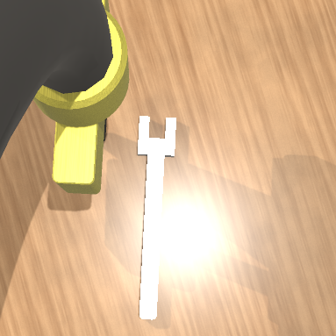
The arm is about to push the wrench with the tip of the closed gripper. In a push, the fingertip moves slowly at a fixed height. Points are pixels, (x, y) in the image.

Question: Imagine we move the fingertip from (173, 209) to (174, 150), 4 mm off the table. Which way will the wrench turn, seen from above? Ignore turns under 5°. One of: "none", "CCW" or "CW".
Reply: none
